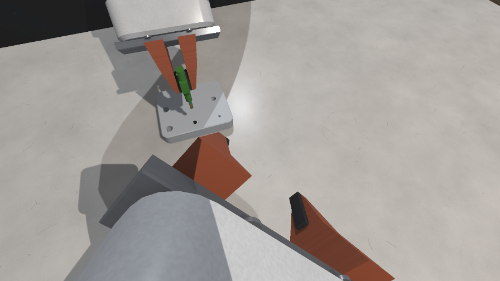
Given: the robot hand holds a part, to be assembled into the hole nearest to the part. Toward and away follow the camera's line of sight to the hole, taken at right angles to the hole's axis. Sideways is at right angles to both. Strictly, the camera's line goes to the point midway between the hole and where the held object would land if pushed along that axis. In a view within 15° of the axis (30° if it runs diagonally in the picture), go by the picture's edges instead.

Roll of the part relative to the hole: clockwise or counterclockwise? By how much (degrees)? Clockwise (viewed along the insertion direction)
Unclear from this view: probably between 45 degrees clockwise and 35 degrees counterclockwise. I'd look again from closer, or from another side.
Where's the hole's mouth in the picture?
[194, 122]
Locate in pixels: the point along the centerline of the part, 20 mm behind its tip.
[187, 93]
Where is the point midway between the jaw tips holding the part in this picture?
[186, 91]
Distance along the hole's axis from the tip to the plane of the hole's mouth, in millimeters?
24.7 mm
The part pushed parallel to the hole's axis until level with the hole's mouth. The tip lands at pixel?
[195, 121]
